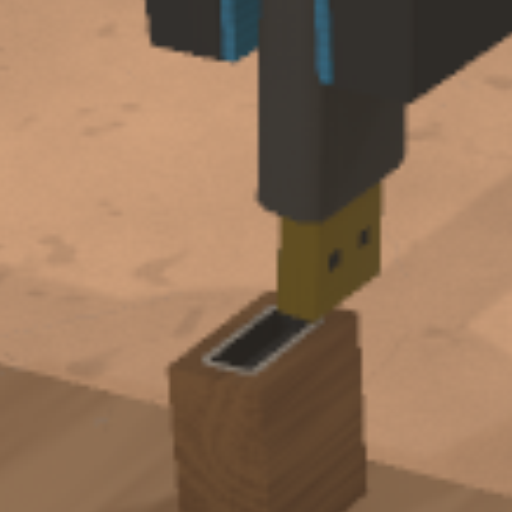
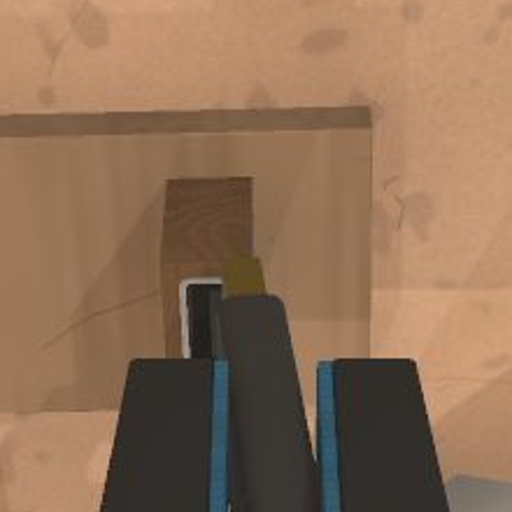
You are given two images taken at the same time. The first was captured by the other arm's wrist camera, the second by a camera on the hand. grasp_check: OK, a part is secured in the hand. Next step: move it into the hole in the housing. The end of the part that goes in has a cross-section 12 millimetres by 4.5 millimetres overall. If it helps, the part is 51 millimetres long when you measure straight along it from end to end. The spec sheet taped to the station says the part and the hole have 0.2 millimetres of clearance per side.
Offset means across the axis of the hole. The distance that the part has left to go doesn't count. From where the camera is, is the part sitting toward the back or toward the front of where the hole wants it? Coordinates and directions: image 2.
front

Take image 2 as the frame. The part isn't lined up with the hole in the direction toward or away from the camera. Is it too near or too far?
Too near

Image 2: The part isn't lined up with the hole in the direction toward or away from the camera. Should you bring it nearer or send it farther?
Farther

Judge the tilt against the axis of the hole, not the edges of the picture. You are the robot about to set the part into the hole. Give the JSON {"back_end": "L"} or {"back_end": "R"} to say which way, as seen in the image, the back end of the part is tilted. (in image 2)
{"back_end": "R"}

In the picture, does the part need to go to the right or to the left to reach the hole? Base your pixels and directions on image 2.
It needs to go to the left.

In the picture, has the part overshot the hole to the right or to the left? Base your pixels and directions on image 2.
It has overshot to the right.
